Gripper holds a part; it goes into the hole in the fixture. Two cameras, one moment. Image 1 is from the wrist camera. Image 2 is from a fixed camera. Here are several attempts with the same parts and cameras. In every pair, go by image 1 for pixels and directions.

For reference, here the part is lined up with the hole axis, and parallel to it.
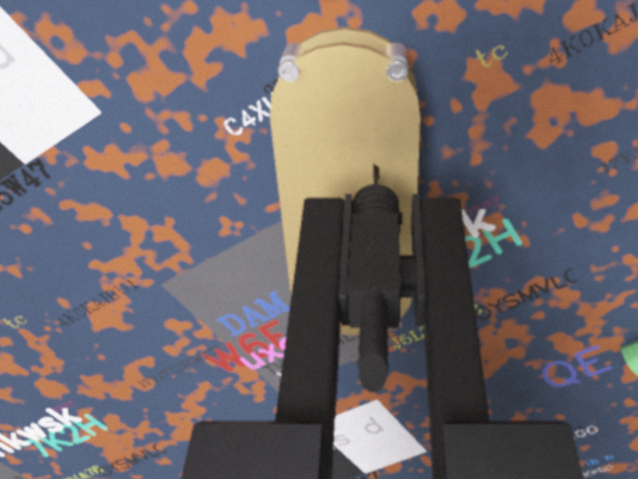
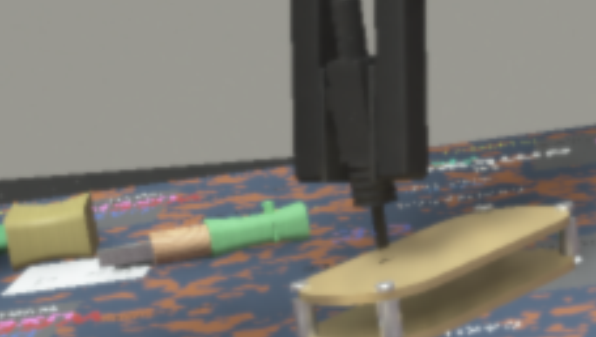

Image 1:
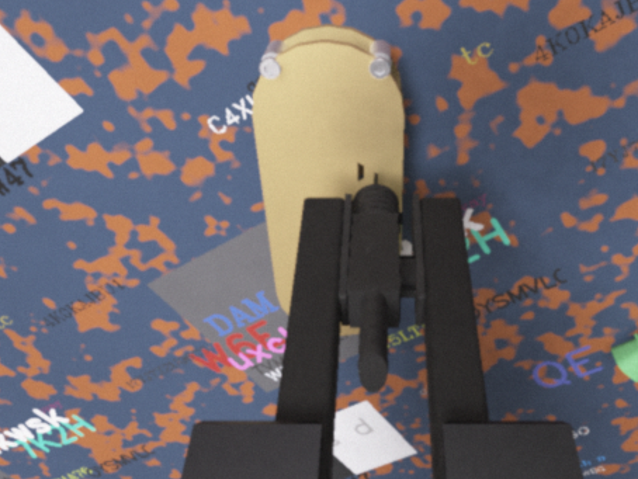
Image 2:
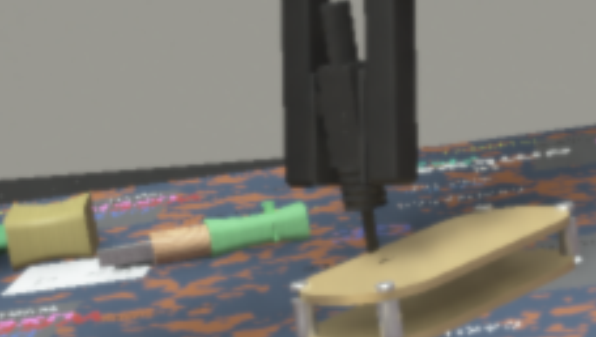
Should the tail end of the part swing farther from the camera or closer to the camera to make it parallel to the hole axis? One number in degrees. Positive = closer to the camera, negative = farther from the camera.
0
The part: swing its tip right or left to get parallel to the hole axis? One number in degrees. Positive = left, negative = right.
0
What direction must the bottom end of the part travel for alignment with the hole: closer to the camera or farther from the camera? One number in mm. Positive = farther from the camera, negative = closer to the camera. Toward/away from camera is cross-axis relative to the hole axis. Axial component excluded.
-0.8
